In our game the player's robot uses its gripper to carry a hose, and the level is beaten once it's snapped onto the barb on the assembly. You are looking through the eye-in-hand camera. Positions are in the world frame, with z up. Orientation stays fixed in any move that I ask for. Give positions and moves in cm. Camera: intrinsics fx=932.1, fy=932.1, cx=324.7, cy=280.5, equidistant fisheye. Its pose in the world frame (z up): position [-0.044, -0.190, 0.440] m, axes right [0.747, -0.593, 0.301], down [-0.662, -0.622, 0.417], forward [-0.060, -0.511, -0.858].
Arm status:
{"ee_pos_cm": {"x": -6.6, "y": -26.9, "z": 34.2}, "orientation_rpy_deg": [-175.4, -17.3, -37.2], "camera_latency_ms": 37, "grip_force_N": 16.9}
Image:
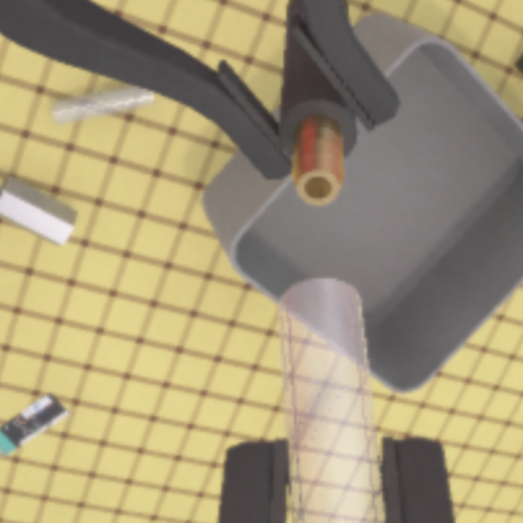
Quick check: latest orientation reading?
[-175.4, -17.3, -37.2]
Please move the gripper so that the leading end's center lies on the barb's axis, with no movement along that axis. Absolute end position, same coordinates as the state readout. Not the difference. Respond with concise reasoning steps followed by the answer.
Now at {"x": -6.6, "y": -26.9, "z": 34.2}
Move by {"x": 0.1, "y": 0.2, "z": 0.1}
x: -6.6 + 0.1 = -6.5
y: -26.9 + 0.2 = -26.7
z: 34.2 + 0.1 = 34.3
So: {"x": -6.5, "y": -26.7, "z": 34.3}
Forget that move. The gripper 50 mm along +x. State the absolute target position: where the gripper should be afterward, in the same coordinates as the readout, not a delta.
{"x": -1.6, "y": -26.9, "z": 34.2}
